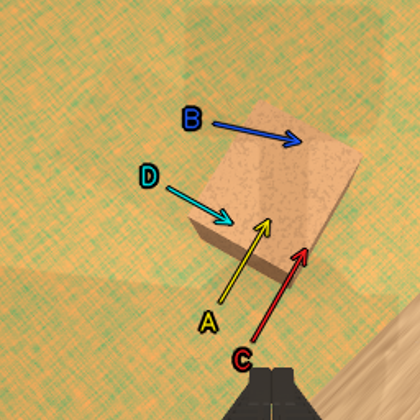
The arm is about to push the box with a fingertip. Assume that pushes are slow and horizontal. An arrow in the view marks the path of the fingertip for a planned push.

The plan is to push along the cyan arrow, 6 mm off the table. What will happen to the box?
It slides, and turns counterclockwise by about 35° (seen from above).

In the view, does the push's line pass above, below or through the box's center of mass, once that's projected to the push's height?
Below it

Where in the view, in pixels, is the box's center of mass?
(275, 200)

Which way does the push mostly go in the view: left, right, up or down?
right
